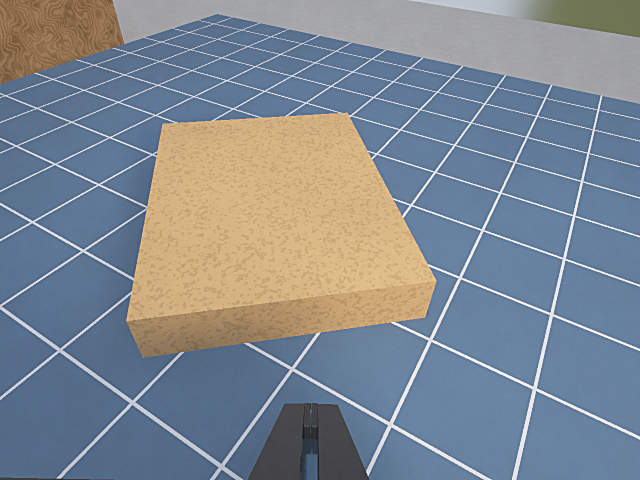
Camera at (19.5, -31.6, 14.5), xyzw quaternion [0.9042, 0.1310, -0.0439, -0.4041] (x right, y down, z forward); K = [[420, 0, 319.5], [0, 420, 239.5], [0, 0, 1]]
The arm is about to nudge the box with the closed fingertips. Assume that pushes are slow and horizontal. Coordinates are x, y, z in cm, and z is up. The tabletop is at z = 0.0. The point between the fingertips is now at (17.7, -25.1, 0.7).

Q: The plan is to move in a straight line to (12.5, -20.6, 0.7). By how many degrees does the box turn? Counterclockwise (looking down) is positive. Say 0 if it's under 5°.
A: -12

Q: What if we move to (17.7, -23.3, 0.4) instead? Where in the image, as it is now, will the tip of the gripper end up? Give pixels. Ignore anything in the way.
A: (324, 368)

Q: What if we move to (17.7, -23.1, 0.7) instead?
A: (326, 359)

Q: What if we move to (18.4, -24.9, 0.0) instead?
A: (332, 417)

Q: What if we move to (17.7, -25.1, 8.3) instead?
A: (315, 243)
